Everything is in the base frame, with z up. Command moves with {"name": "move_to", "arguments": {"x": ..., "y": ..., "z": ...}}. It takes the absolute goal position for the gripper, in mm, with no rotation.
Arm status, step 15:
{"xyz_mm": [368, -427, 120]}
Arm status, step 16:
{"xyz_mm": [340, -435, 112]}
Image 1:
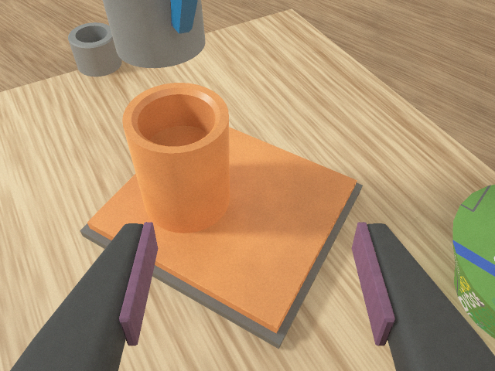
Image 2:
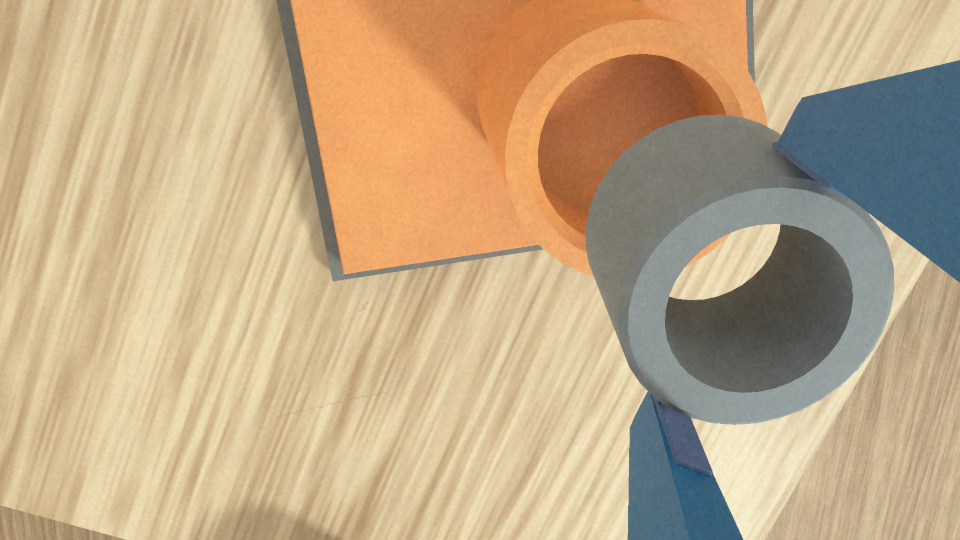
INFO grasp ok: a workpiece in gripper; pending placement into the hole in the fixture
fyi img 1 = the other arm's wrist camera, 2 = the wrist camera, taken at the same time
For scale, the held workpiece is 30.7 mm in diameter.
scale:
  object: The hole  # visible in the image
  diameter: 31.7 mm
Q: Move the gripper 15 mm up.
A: {"name": "move_to", "arguments": {"x": 340, "y": -435, "z": 127}}

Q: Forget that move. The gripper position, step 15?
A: [368, -427, 120]

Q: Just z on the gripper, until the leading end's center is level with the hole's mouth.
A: {"name": "move_to", "arguments": {"x": 340, "y": -435, "z": 80}}
